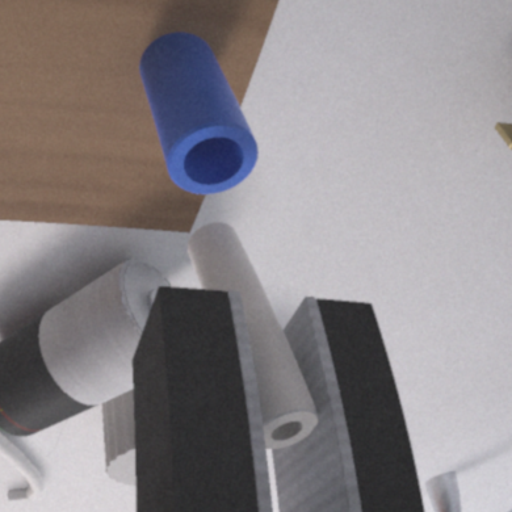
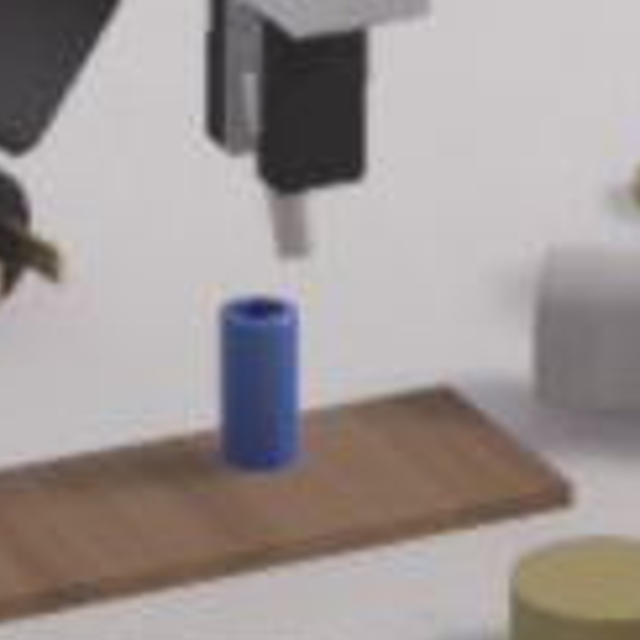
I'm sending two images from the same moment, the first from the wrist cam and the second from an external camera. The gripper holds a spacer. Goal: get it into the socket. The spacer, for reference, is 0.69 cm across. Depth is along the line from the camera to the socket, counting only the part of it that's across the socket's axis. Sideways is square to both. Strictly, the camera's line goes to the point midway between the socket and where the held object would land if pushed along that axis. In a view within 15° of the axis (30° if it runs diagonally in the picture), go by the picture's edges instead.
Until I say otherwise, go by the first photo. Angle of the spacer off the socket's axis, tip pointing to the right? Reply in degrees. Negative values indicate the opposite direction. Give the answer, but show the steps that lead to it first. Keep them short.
Tip at [212, 243]
20 mm back along its center line: [262, 364]
If it were straight, that would be at [246, 382]
The difference has a component of 19.9 px to the right
At about 9.19 px/mm, that's 19.9 / 9.19 = 2.2 mm
Its tail end leans asin(2.2 / 20) = 6° that way, so its tip points to the left
Final answer: -6
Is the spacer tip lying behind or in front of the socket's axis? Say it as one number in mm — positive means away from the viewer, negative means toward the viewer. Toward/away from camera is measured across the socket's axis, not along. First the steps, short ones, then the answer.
The first photo: tip at [212, 243], socket at [214, 161]
The second photo: tip at [298, 250], socket at [257, 309]
Let g be the gap along the axis, d the offset away from the first photo's camera, and s the offset to the right in the first photo
s ≈ -3.4 mm
In the first photo it looks 9.9 mm out along the axis: 0.68 g + 0.73 d + 0.02 s = 9.9
In the second photo it looks 8.7 mm out along the axis: 0.93 g + 0.3 d + 0.22 s = 8.7
Solving: g = 8.2 mm, d = 6.0 mm
Final answer: +6.0
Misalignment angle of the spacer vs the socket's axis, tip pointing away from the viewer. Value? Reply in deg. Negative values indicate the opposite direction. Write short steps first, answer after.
If it were straight, the spacer would be seen about 51° from end-on
It's seen about 43° from end-on
Its tail end leans 51 - 43 = 8° toward the viewer, so its tip points away from the viewer
Final answer: +8
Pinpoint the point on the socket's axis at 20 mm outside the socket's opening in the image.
[253, 284]
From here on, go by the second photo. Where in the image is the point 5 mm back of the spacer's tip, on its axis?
[292, 220]
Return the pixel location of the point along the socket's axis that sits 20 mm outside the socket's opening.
[256, 183]
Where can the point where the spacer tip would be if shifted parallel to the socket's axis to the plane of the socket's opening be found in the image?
[298, 301]
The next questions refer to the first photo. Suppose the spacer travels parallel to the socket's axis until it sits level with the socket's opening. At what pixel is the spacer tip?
[200, 199]
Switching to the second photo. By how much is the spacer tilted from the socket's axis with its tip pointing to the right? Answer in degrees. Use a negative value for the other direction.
+10
